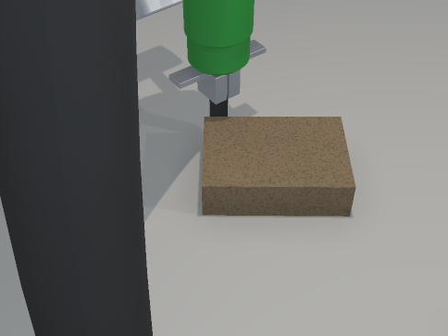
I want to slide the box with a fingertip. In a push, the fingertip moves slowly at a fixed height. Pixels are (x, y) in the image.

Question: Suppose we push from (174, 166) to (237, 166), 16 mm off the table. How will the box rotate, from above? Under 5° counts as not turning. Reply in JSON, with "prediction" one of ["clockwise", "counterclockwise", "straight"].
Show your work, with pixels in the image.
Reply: In the image, it goes mostly right.
The center of mass is at (273, 164).
The push's line passes through the center of mass.
Pushing right, through the center of mass, slides it with almost no turn.
Answer: {"prediction": "straight"}
